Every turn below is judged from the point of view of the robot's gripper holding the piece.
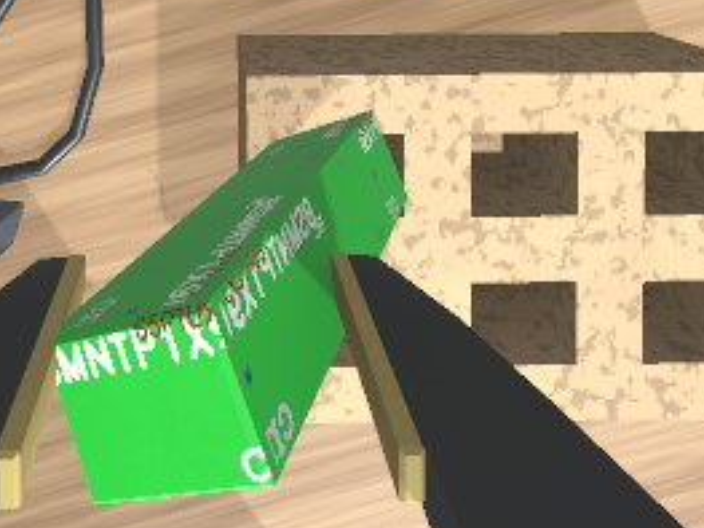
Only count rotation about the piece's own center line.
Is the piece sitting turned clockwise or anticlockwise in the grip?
anticlockwise

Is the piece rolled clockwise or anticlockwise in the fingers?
anticlockwise

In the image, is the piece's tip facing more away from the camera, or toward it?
away
